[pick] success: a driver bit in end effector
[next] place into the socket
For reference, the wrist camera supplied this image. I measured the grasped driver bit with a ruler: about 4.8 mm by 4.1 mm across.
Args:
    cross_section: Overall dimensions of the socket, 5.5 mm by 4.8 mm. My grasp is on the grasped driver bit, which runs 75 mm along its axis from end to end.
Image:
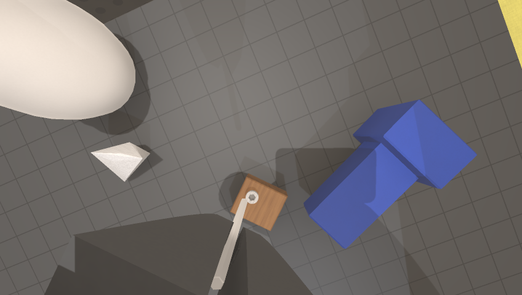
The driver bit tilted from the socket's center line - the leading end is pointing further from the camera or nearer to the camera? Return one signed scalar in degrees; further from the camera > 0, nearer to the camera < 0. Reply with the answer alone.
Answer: -1

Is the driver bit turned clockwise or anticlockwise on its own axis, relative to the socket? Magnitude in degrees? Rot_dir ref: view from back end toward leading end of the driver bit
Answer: Unclear from this view: probably between 15° clockwise and 24° anticlockwise. I'd look again from closer, or from another side.

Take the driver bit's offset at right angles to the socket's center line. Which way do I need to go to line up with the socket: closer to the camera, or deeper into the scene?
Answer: Deeper into the scene.

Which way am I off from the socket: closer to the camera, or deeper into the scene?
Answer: Closer to the camera.
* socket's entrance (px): [252, 197]
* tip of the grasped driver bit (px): [244, 201]
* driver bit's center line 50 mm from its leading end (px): [230, 241]
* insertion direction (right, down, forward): [0.04, -0.07, 1.00]
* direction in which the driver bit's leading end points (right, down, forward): [0.03, -0.08, 1.00]
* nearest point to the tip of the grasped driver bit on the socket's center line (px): [248, 210]
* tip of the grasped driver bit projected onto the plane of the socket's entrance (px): [248, 190]
